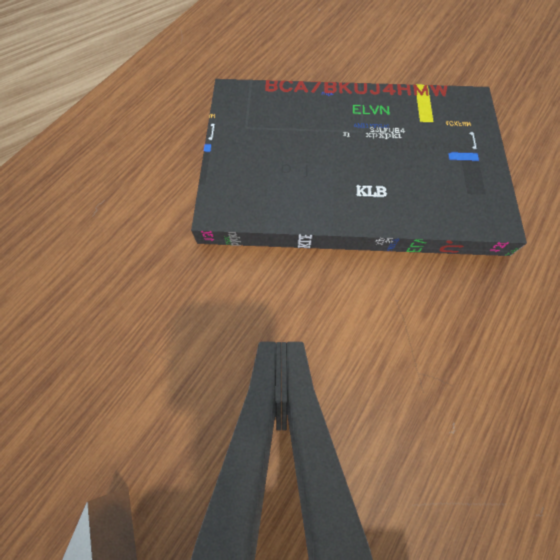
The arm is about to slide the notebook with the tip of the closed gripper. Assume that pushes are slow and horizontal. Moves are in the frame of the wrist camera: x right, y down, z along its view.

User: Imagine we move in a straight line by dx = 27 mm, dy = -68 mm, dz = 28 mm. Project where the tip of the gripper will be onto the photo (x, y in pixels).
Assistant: (338, 198)

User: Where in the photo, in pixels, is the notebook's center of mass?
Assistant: (351, 160)

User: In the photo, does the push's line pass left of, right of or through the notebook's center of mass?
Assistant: Through it

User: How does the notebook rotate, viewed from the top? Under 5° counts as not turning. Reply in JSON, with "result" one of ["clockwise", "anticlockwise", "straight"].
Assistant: {"result": "straight"}
